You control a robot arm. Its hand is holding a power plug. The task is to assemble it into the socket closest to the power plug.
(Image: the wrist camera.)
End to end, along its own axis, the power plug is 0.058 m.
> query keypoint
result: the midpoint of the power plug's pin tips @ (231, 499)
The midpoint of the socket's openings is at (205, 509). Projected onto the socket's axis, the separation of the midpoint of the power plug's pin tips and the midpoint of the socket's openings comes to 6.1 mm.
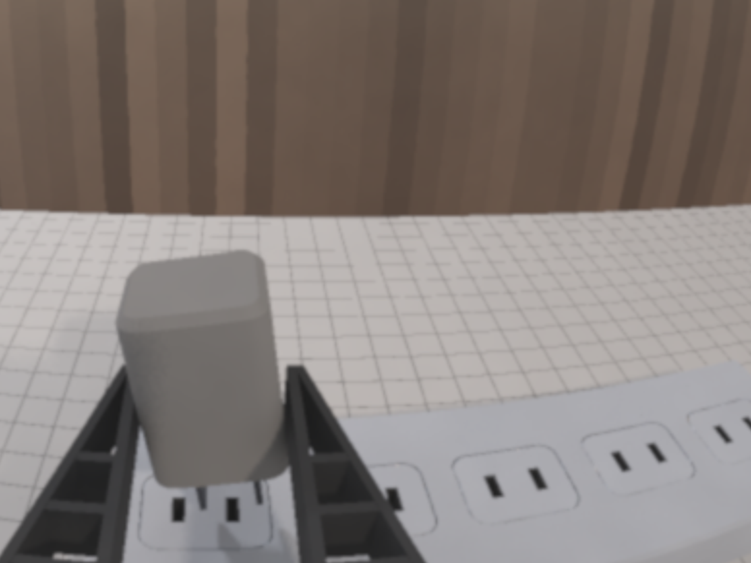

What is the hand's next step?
Tilt the power plug's rear end 8.4° right and 3.6° to the near side, pivoting on its bottom. Shift the power plug 0.0060 m left and 0.0015 m to the far side. Then slide it straight in.
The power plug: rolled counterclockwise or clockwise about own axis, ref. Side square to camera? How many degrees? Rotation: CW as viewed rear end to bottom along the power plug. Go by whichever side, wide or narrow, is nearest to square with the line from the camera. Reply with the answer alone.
Clockwise, 6.7°
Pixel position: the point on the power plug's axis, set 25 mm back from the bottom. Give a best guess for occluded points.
(216, 419)
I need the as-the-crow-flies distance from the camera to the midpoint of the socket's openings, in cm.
17.0 cm
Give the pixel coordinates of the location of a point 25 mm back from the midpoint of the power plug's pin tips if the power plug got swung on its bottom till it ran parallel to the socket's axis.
(234, 423)
